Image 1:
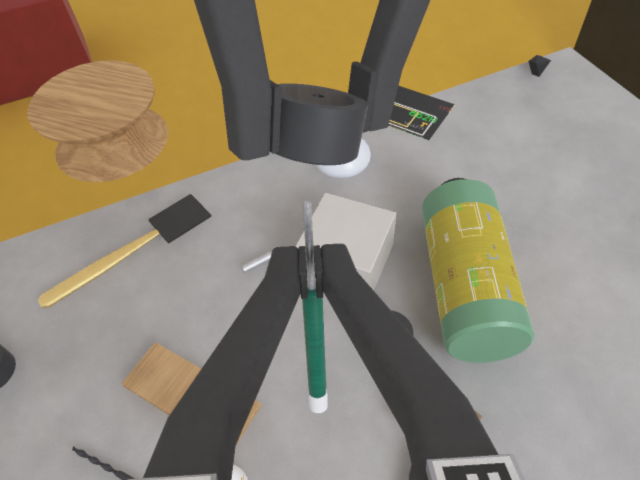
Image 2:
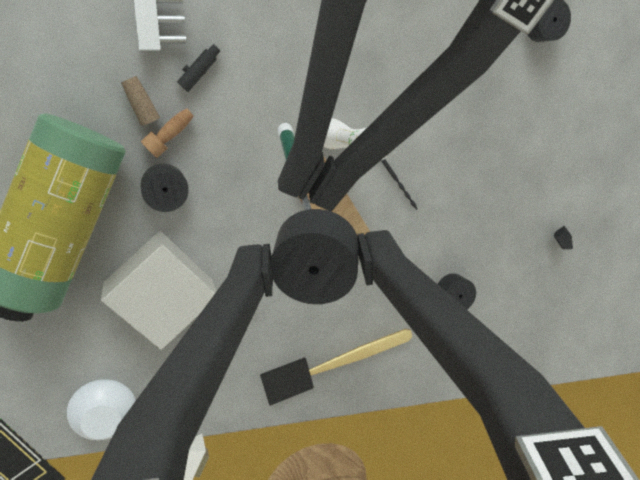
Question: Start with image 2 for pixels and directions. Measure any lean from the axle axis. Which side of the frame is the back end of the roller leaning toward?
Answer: Left

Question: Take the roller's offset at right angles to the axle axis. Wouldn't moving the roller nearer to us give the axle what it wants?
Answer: No

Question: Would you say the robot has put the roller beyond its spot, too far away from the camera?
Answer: No
